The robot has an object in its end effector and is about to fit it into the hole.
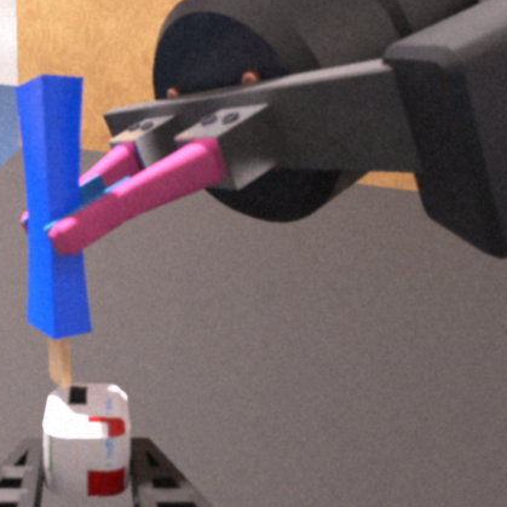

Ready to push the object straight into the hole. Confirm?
Not yet. Tilt the object's tail end 2° nearer to the camera, pivoting on its tip. Turn it 30° clockwise, as seen from its tail end. Shift the object 4.7 mm to the right and 3.4 mm nearer to the camera. Then guide it straight in.

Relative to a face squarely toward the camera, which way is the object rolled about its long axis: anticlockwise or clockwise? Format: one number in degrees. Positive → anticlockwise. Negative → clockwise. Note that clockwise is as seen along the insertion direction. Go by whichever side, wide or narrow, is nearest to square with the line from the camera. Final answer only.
24

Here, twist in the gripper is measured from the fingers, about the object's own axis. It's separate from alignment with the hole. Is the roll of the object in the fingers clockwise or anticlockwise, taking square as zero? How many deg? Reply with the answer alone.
Anticlockwise, 5°
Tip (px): (60, 381)
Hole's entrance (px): (78, 395)
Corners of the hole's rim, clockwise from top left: (71, 387), (85, 387), (85, 403), (69, 403)
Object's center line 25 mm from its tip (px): (56, 290)
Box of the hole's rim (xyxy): [69, 387, 85, 403]
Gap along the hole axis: 2.1 mm
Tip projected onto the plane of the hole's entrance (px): (60, 389)
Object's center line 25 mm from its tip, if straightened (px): (59, 291)
